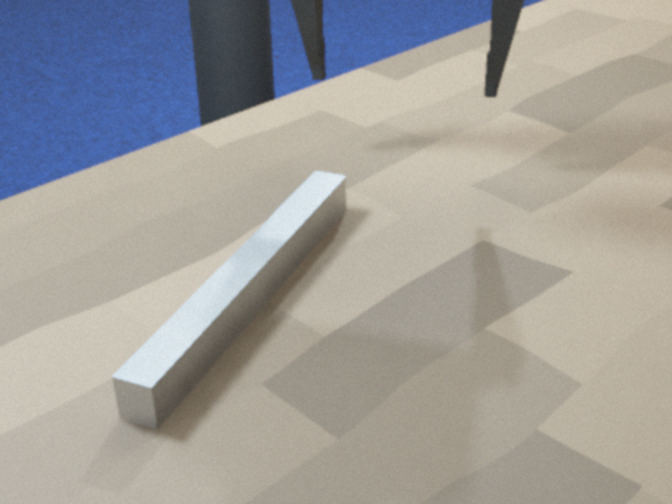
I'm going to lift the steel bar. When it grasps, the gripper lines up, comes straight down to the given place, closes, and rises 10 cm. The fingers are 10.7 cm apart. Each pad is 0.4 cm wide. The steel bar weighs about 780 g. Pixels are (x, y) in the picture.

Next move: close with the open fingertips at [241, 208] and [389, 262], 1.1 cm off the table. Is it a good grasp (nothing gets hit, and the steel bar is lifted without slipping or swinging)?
No
